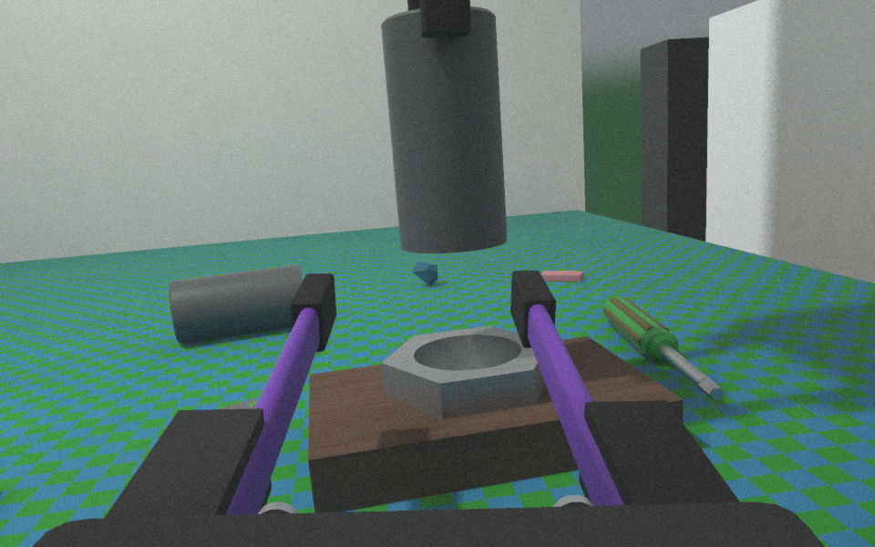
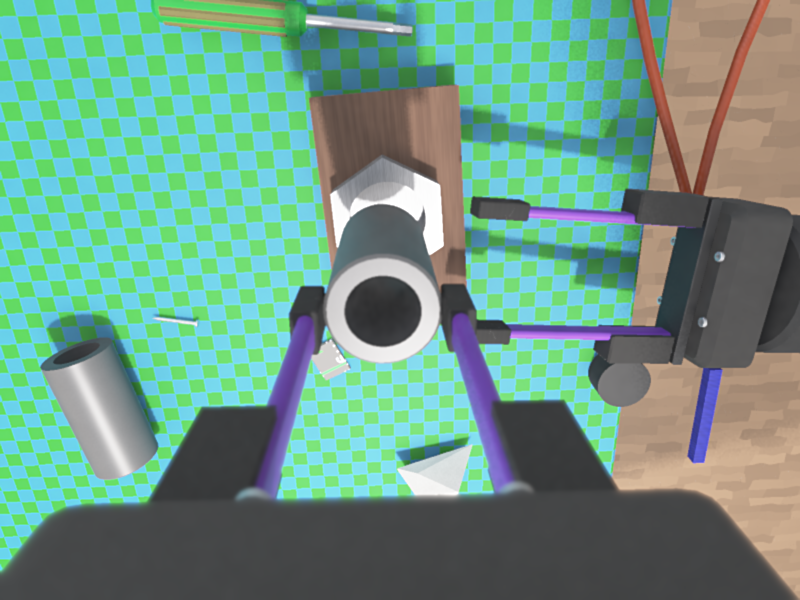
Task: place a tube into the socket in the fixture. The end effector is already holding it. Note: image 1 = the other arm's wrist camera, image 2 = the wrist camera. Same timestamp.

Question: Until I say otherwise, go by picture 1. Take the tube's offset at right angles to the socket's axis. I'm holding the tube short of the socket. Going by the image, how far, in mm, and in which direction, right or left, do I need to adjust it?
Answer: 2 mm, right
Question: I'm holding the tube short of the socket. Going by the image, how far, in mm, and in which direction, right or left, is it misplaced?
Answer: 2 mm, left
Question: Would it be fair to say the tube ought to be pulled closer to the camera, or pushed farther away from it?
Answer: pulled
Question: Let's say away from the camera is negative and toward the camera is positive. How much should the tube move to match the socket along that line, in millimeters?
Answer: +3 mm
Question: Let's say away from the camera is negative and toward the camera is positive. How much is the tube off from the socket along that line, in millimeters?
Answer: -3 mm
